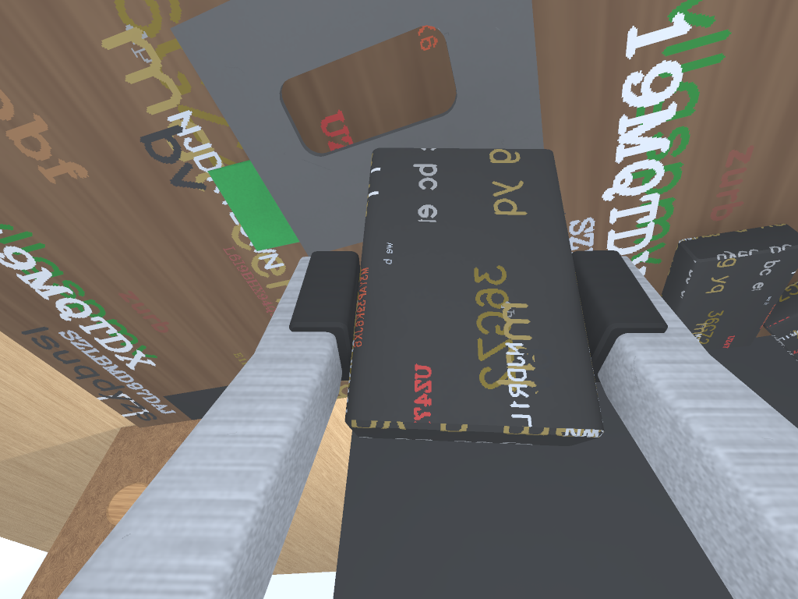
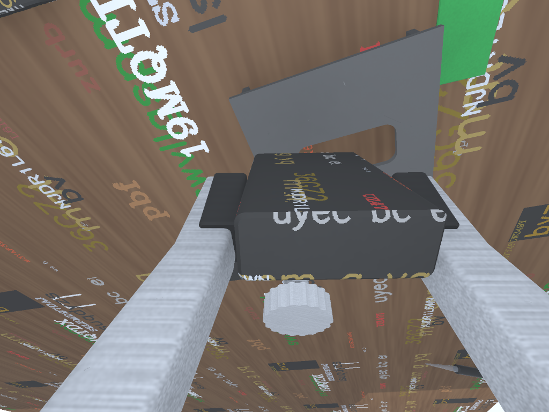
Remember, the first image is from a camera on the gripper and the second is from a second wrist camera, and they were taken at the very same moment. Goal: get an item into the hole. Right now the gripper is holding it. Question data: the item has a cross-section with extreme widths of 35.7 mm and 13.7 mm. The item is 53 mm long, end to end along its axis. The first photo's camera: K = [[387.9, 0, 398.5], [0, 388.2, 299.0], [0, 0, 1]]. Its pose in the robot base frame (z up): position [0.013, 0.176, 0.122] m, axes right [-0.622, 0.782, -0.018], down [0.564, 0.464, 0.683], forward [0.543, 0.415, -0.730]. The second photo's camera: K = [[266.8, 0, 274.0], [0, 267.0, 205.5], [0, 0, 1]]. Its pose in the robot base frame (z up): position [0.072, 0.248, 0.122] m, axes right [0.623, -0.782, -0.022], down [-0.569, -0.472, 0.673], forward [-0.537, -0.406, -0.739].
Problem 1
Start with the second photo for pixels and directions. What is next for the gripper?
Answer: Tilt the item's back end 8° left and 19° to the far side, pivoting on its leading end. Turn it 18° counterclockwise, as seen from its back end. Shift the item 17 mm right and 14 mm to the far side. Then slide it straight in.
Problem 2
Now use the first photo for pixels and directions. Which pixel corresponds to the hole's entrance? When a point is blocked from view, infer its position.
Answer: [367, 98]
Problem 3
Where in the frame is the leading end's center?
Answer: [458, 171]
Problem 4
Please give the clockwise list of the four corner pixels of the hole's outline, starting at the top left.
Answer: [272, 85], [441, 18], [460, 110], [309, 161]
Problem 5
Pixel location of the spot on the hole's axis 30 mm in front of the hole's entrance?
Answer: [355, 147]
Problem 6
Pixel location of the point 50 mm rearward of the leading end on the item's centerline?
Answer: [467, 416]
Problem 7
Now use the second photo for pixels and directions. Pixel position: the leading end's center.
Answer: [304, 171]
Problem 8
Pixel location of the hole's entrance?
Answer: [347, 155]
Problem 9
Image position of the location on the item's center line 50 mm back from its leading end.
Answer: [335, 240]
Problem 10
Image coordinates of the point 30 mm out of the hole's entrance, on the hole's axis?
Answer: [362, 200]
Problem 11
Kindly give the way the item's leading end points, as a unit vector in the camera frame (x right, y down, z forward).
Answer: [-0.01, -0.37, 0.93]
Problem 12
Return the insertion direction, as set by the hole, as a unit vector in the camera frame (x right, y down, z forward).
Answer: [0.02, -0.67, 0.74]
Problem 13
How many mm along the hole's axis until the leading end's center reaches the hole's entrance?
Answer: 24 mm
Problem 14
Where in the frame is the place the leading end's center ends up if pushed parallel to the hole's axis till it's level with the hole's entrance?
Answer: [301, 139]
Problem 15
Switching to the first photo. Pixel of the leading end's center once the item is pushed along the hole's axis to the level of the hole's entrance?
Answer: [450, 130]
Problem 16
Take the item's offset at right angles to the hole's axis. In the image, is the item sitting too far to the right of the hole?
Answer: Yes
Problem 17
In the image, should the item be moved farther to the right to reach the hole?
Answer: No
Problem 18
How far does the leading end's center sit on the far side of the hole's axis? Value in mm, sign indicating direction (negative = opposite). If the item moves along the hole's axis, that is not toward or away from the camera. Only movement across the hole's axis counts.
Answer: 8
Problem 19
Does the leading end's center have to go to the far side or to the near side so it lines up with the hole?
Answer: Near side
